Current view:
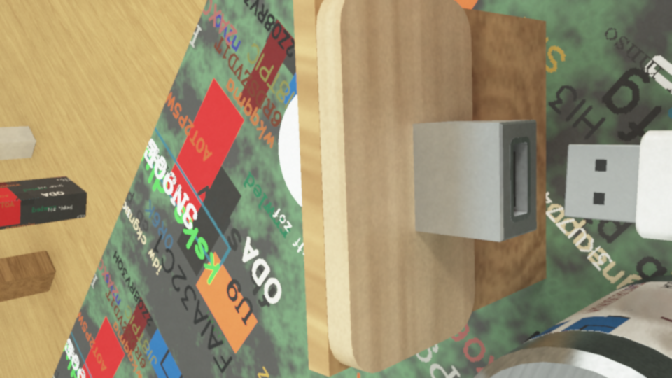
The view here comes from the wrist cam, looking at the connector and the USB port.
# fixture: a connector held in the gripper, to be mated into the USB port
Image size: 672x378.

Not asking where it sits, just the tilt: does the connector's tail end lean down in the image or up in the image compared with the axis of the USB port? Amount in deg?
0°
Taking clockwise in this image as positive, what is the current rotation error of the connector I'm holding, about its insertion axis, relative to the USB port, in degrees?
+7°
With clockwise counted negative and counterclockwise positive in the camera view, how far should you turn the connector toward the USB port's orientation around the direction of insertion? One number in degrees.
+7°
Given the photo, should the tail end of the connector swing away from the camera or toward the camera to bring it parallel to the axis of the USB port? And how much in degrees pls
0°
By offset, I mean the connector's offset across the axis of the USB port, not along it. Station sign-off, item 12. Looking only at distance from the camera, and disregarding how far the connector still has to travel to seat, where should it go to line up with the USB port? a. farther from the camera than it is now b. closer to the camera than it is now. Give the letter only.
b
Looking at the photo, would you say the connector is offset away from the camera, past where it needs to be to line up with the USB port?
Yes
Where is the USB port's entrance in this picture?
x=520, y=179
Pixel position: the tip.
x=571, y=180
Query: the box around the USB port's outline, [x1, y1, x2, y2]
[513, 142, 527, 216]
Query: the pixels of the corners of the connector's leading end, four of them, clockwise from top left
x=567, y=143, x=579, y=145, x=575, y=215, x=563, y=216
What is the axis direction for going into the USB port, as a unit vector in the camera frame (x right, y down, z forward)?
[-0.72, -0.05, 0.70]
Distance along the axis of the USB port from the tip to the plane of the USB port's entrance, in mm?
8 mm
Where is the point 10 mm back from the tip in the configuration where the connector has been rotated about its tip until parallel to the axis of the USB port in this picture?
x=633, y=183
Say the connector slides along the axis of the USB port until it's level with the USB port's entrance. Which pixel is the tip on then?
x=528, y=178
